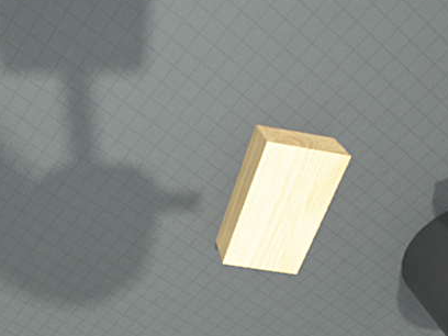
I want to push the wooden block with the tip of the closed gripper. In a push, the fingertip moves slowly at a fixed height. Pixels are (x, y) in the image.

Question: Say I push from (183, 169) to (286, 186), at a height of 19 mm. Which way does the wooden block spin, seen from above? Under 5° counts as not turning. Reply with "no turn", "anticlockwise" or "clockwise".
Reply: clockwise
